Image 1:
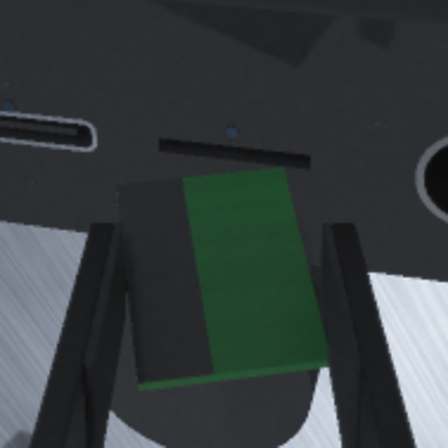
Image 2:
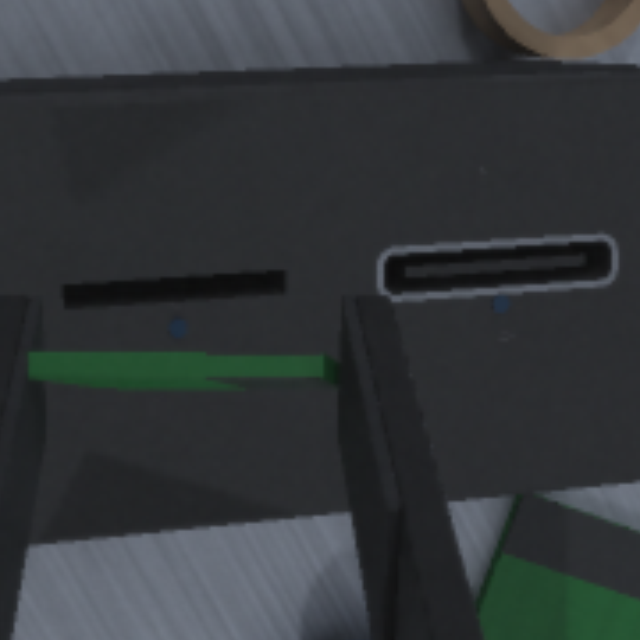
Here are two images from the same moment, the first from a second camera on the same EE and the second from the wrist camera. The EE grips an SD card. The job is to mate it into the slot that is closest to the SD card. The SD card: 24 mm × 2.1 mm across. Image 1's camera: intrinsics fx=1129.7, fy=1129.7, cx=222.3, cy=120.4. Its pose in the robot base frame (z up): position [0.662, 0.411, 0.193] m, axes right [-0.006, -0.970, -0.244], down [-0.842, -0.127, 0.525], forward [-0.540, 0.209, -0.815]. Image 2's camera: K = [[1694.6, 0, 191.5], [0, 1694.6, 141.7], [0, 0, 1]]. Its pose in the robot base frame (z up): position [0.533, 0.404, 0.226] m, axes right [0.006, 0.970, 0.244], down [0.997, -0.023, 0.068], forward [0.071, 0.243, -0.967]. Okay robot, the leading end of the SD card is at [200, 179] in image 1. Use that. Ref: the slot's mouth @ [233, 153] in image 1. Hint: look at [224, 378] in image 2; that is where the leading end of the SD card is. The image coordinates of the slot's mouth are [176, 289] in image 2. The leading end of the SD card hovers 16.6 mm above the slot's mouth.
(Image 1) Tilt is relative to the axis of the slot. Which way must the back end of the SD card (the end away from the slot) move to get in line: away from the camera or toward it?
Toward it
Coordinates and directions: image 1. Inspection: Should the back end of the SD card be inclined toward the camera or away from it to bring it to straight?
The back end should be inclined 6° toward the camera.
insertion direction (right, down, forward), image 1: [0.24, -0.52, 0.82]
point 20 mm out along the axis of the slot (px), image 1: [200, 230]
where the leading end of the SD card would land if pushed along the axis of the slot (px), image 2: [184, 347]
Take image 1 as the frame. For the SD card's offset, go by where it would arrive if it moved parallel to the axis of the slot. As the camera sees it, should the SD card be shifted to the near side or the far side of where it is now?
the far side
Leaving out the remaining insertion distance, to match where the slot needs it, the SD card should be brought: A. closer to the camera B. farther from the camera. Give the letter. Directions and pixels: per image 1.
B
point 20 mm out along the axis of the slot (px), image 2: [225, 321]
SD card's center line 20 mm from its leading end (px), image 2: [195, 371]
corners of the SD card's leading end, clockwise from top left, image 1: [115, 184], [283, 166], [282, 175], [116, 193]
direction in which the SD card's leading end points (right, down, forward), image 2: [0.15, 0.17, 0.97]
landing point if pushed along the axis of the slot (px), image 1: [228, 119]
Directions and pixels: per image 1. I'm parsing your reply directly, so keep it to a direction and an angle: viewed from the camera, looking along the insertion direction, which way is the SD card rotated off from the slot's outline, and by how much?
clockwise 3°
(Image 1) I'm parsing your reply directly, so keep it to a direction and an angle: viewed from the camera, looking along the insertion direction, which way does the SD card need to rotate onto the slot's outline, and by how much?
counterclockwise 3°
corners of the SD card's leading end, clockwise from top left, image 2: [104, 366], [347, 368], [347, 390], [104, 388]
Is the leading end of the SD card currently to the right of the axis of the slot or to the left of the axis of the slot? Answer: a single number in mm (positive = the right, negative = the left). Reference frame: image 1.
-2.9
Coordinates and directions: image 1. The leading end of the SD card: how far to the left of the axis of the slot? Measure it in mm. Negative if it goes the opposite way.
2.9
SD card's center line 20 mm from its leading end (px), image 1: [220, 295]
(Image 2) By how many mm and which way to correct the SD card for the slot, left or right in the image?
0.9 mm left
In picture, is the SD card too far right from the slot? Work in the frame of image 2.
Yes
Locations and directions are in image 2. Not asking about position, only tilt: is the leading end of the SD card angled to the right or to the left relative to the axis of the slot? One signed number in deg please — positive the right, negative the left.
22
